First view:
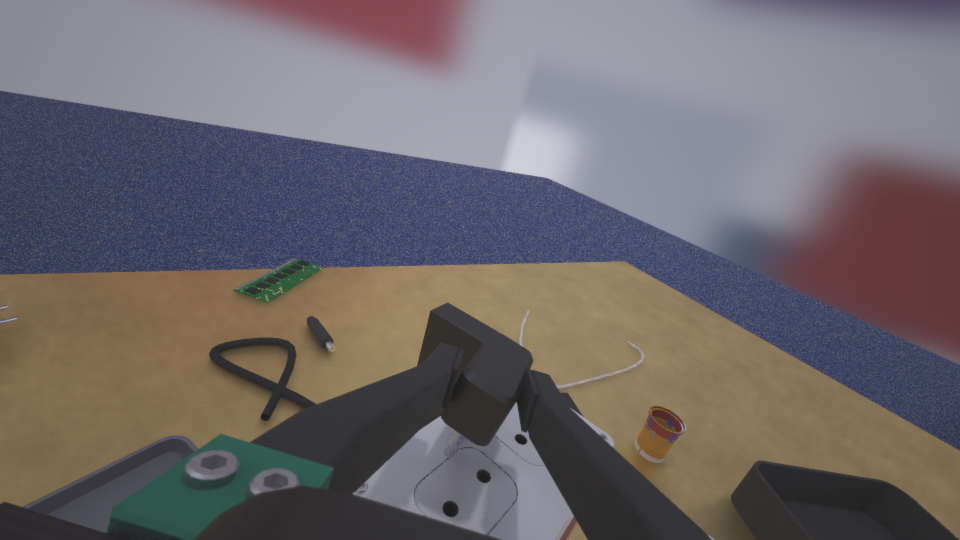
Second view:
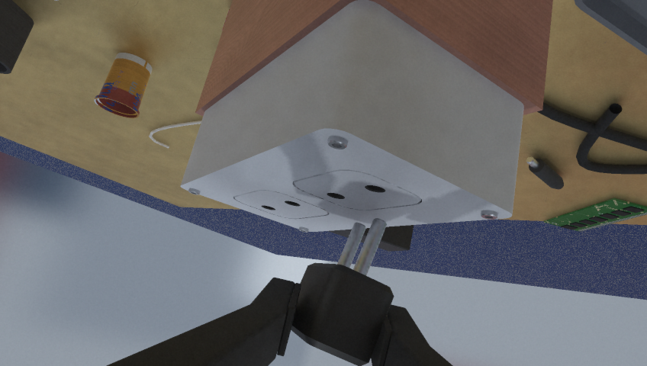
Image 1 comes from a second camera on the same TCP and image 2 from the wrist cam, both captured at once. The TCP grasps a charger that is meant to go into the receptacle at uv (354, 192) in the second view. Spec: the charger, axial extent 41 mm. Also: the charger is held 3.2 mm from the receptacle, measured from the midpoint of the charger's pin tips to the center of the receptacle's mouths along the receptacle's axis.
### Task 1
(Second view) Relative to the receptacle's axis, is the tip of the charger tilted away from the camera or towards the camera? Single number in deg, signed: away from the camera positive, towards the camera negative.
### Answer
-1

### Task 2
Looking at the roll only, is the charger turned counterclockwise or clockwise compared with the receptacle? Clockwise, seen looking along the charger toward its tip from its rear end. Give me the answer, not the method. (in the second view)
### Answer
counterclockwise

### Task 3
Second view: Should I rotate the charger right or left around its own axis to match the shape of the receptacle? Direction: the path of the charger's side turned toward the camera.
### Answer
right

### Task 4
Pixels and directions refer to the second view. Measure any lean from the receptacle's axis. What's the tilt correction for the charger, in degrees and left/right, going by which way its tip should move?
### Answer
11° left

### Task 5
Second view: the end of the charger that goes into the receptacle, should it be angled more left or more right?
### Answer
left

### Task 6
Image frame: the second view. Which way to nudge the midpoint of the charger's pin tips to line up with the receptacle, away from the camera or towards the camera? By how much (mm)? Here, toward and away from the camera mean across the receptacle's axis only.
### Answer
towards, 19.5 mm

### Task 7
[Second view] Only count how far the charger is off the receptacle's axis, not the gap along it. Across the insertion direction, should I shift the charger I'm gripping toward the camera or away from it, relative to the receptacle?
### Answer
I should shift it toward the camera.

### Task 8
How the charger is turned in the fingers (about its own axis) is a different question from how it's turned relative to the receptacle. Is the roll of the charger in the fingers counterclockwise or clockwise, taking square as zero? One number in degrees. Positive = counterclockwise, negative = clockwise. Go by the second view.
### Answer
-13

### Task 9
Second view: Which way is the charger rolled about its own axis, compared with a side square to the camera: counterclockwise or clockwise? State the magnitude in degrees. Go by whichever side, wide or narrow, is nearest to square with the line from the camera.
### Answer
clockwise, 17°
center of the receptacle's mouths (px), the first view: x=468, y=491
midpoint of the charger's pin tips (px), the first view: x=457, y=438
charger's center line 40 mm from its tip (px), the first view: x=502, y=363
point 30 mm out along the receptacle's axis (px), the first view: x=490, y=430
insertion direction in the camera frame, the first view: [-0.25, 0.89, 0.38]
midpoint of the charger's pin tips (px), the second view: x=370, y=222
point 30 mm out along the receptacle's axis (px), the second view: x=332, y=296
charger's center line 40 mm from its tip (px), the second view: x=321, y=341
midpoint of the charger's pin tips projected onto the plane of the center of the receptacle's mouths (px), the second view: x=372, y=213
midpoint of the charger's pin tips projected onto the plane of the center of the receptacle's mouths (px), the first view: x=455, y=443

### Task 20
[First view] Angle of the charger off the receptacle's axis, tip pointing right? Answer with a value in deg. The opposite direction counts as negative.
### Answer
-10

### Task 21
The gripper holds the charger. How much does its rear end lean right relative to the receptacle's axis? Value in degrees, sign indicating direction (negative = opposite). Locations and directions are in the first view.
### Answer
10

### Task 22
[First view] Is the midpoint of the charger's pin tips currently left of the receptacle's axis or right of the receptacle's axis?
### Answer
left

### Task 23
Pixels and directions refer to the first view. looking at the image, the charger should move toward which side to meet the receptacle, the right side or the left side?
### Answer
the right side
